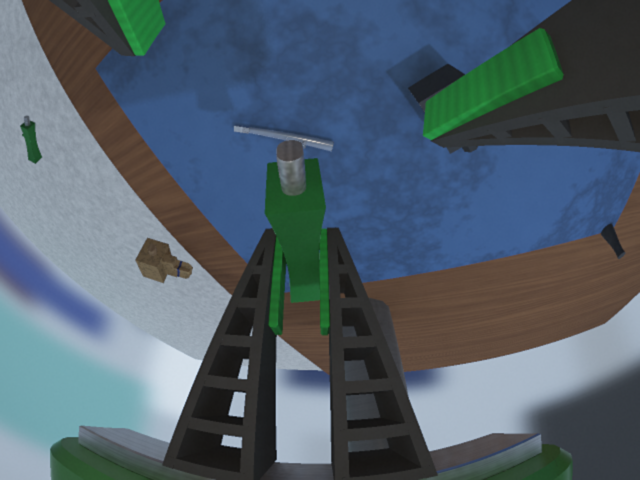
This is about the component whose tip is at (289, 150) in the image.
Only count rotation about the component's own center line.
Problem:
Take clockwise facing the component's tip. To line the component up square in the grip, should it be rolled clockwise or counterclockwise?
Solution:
clockwise
